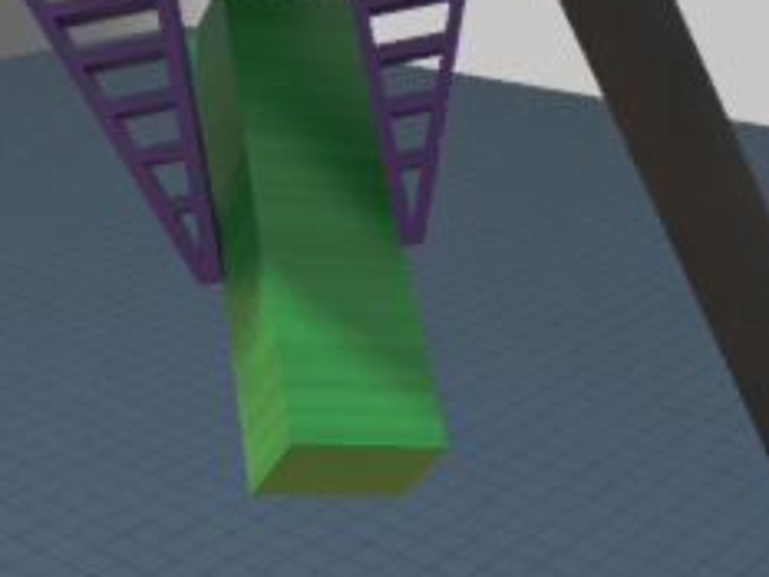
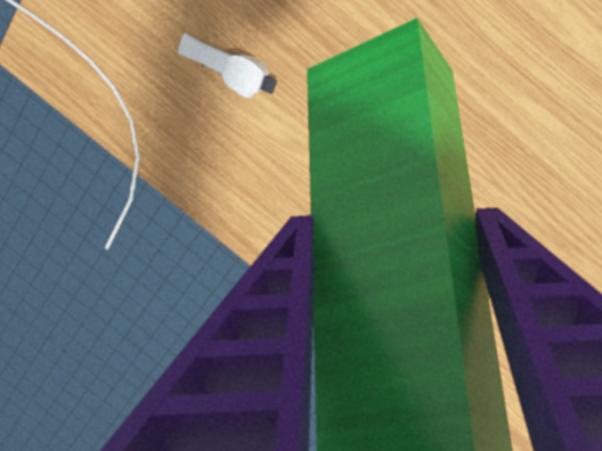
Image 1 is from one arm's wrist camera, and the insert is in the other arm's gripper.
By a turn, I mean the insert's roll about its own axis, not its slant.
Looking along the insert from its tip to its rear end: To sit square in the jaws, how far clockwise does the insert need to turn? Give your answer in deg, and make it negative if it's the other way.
-30
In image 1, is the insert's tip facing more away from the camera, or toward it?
toward
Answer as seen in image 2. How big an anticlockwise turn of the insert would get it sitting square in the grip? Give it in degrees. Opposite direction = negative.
-30
